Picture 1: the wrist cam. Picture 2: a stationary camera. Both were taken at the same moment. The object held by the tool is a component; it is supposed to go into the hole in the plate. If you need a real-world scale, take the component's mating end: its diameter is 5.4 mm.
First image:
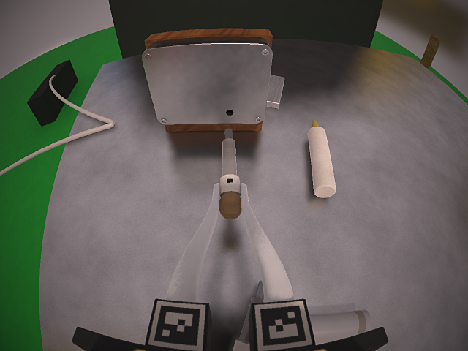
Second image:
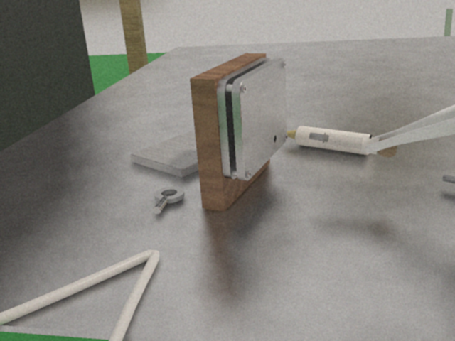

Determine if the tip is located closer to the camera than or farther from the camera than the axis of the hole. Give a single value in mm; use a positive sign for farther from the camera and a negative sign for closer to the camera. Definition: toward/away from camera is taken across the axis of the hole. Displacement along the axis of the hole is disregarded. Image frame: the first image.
-5.2

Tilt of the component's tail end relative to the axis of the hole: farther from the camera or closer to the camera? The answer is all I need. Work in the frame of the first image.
farther

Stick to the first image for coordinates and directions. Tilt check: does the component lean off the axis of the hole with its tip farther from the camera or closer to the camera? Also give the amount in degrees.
5 degrees closer

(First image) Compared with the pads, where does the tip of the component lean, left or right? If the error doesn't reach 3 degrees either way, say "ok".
ok

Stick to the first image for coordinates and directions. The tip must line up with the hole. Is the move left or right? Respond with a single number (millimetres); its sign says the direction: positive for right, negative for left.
0.9
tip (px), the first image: (228,130)
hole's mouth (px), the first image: (229,112)
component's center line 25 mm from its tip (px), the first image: (229,160)
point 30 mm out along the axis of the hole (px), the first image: (229,138)
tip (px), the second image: (309,135)
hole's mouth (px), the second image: (275,138)
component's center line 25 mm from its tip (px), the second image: (343,140)
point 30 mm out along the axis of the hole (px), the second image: (312,142)
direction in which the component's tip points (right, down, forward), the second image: [-0.92, -0.17, 0.35]
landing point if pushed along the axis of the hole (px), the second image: (274,132)
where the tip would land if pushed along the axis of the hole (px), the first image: (228,107)

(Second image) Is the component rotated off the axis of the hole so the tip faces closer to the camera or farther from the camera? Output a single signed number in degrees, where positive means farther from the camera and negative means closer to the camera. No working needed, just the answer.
-3

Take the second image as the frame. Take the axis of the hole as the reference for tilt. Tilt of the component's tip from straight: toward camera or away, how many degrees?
Toward, 3°
